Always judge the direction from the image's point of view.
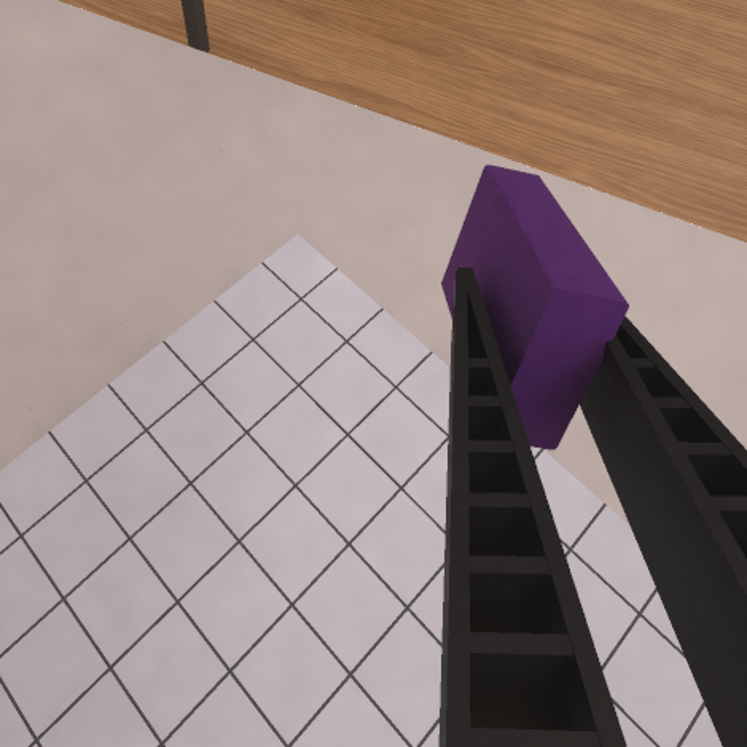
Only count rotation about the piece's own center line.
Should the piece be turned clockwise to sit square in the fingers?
no

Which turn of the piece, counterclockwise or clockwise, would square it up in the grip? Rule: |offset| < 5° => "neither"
counterclockwise
